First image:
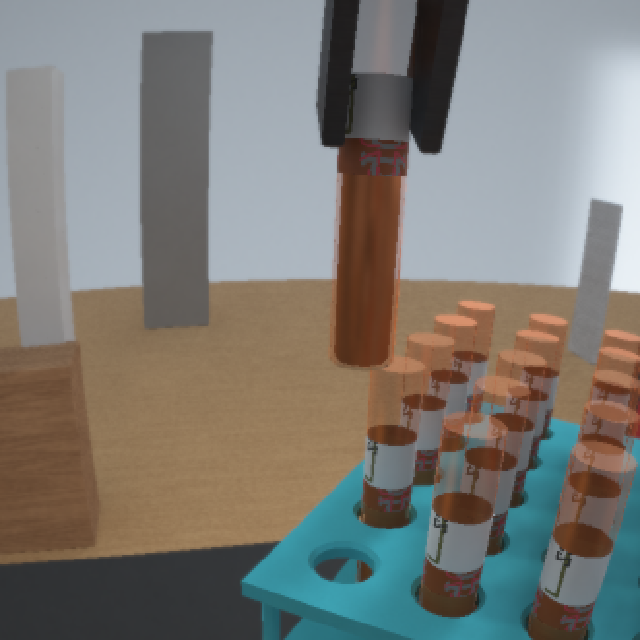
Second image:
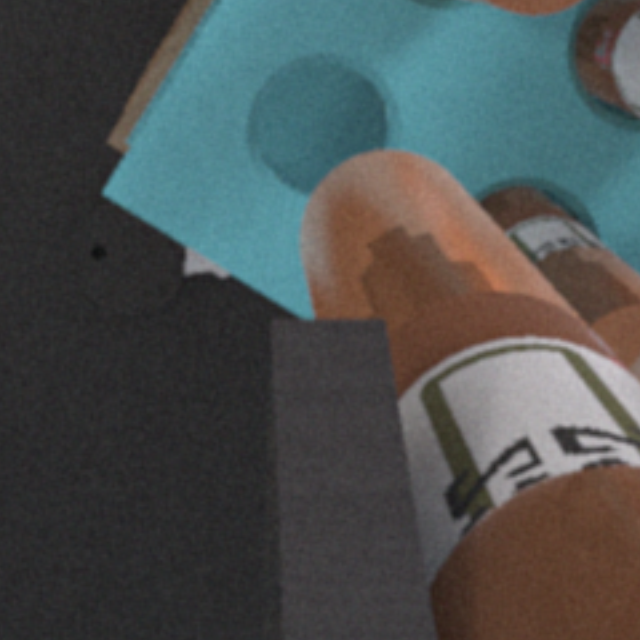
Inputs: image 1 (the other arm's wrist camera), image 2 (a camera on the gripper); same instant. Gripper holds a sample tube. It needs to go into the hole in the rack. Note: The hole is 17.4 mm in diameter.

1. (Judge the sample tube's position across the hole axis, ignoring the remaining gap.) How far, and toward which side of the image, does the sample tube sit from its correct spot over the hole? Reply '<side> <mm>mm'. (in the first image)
right 0.9mm
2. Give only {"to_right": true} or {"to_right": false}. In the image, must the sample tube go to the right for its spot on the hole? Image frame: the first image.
{"to_right": false}
